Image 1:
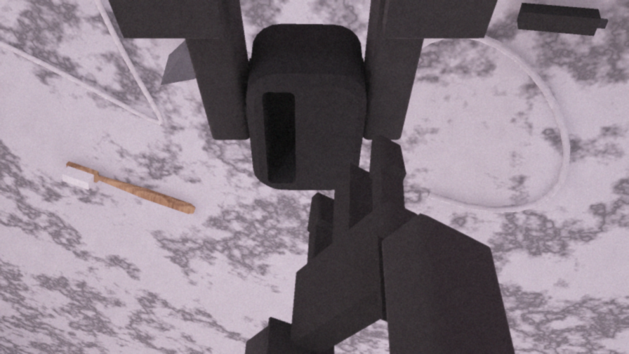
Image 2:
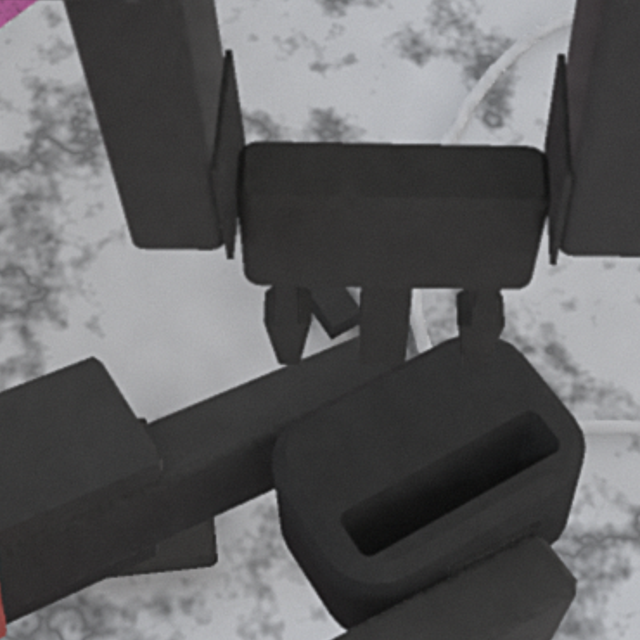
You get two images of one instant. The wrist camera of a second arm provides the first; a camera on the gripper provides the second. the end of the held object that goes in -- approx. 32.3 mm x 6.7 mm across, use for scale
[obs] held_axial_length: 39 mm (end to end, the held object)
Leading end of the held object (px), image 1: (353, 173)
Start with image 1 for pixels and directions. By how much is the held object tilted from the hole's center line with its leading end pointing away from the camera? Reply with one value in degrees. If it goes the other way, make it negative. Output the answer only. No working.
0
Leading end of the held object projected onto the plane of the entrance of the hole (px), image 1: (351, 142)
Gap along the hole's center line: 10.9 mm
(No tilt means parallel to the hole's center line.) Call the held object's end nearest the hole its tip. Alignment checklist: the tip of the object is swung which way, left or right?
right
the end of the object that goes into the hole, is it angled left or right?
right
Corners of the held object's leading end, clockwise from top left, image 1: (310, 198), (378, 133), (402, 145), (332, 207)
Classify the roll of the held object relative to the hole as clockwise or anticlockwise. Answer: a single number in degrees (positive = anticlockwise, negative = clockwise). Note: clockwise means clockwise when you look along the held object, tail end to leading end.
-32
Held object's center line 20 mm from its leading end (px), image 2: (387, 265)
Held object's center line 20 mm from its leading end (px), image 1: (352, 241)
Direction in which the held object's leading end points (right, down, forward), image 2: [-0.02, 0.51, 0.86]
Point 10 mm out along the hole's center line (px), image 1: (278, 170)
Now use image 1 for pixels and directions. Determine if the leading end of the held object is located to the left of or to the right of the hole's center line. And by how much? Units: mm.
18.5 mm right
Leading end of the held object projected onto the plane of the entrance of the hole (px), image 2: (381, 386)
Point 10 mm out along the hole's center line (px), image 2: (455, 446)
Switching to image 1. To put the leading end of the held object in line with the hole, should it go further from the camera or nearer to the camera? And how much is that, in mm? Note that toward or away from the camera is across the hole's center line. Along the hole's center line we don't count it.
0.3 mm nearer
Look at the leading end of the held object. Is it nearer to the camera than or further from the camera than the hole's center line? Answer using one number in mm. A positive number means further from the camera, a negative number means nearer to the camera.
0.3
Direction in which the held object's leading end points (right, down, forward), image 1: [0.06, -0.76, 0.65]
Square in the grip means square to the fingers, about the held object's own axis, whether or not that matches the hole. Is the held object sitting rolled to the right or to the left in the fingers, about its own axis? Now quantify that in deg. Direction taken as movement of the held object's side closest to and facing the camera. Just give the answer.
2° left
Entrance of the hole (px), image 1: (280, 141)
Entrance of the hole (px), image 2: (452, 481)
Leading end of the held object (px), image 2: (381, 345)
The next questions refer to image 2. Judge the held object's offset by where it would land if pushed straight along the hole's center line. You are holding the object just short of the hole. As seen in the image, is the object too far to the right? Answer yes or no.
No
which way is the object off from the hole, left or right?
left
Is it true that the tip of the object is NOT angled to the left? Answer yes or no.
no
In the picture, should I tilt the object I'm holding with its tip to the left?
No
